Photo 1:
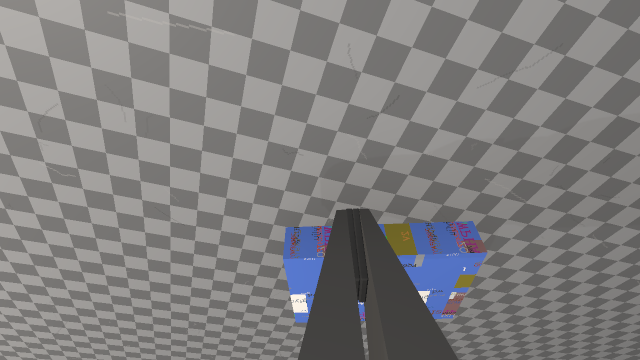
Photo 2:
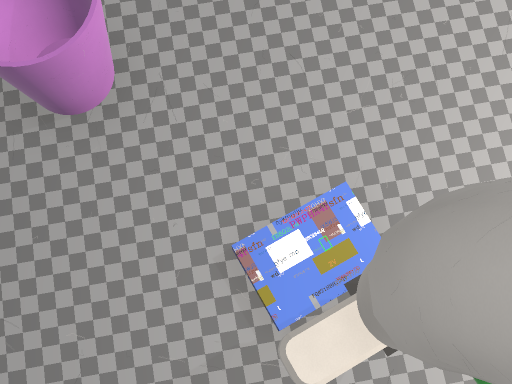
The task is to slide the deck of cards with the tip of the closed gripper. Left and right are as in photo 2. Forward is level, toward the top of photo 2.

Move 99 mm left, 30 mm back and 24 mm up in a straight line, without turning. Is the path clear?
Yes
